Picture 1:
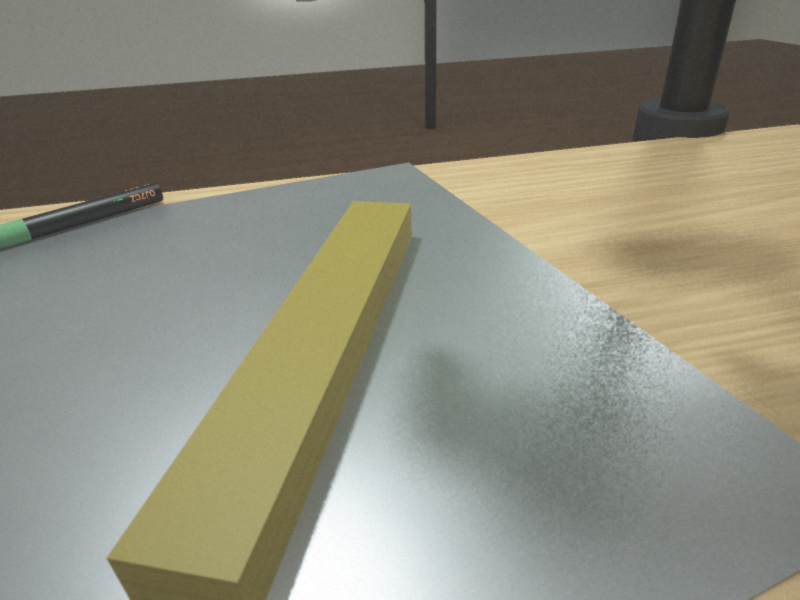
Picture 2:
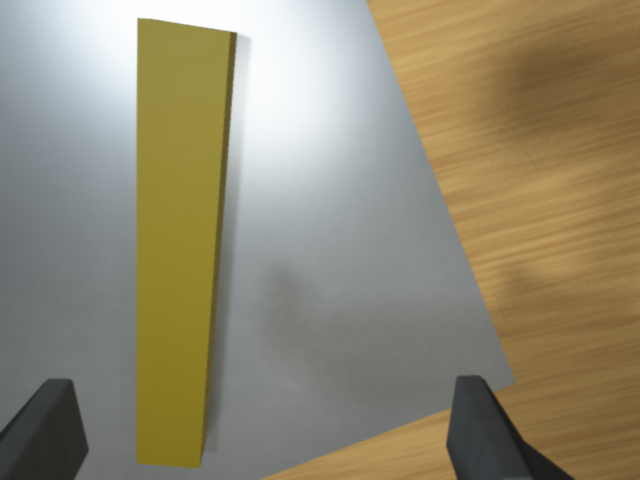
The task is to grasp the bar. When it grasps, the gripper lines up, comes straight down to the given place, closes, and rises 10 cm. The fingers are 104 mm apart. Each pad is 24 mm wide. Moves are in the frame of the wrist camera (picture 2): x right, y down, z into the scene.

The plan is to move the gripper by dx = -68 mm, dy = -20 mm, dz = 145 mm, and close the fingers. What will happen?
It's held firmly, and lifts cleanly.

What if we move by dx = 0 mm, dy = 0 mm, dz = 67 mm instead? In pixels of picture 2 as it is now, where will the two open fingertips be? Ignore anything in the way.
(160, 357) and (408, 356)

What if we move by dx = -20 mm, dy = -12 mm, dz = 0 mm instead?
(9, 372) and (379, 369)

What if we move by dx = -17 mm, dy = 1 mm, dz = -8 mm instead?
(2, 430) and (394, 425)
